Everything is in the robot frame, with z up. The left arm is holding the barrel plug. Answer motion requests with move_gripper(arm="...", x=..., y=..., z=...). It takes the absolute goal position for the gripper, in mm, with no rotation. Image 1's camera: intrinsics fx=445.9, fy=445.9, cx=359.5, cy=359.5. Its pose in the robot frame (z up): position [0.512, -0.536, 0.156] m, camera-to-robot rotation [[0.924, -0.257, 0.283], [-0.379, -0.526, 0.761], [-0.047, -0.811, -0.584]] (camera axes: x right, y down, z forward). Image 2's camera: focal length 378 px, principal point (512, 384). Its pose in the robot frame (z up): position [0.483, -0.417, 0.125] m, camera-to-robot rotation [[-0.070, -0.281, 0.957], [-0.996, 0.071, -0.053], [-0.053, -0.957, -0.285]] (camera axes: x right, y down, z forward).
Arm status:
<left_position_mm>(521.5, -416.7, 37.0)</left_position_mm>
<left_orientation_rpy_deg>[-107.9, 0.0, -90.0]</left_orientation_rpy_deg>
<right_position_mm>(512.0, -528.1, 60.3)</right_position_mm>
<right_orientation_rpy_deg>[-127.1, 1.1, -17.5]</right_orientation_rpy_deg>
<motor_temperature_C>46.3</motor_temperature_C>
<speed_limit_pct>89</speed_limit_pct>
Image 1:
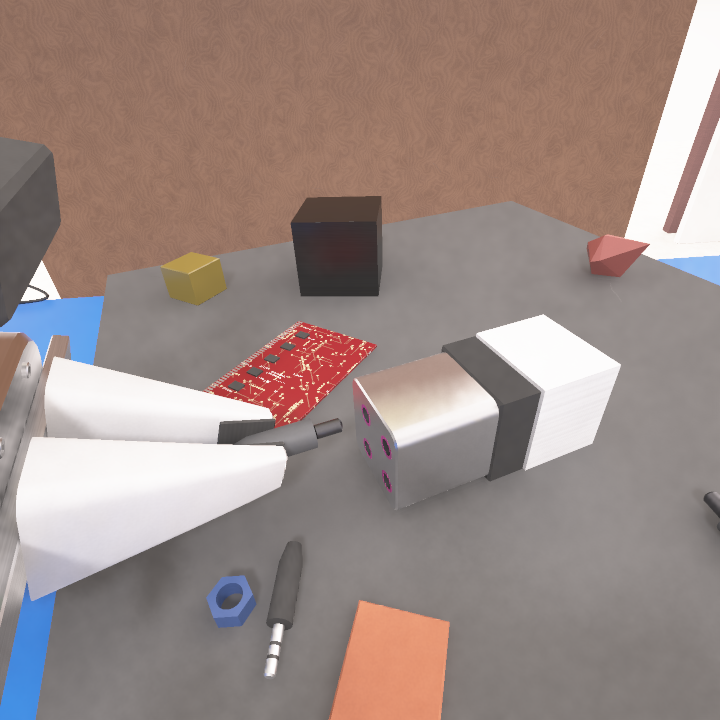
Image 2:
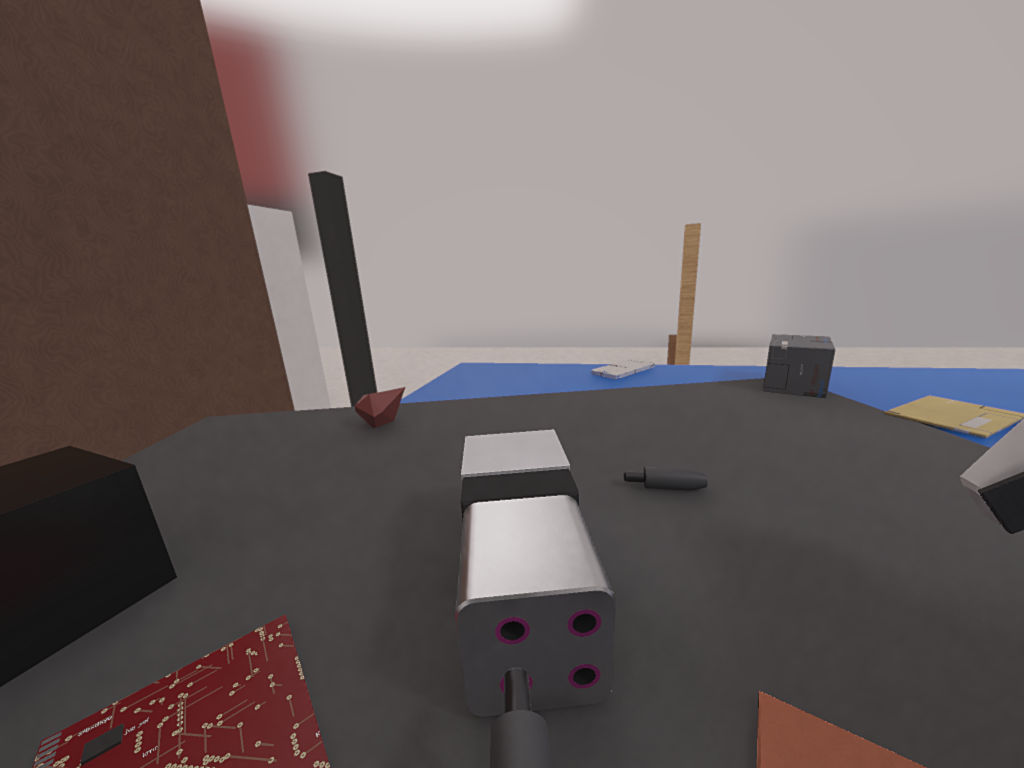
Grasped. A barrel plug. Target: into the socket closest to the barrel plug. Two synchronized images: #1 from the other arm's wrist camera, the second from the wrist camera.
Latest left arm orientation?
[-107.9, 0.0, -90.0]

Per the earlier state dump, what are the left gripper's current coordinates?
(521.5, -416.7, 37.0)

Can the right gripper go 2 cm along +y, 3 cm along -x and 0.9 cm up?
move_gripper(arm="right", x=482.0, y=-508.1, z=69.3)
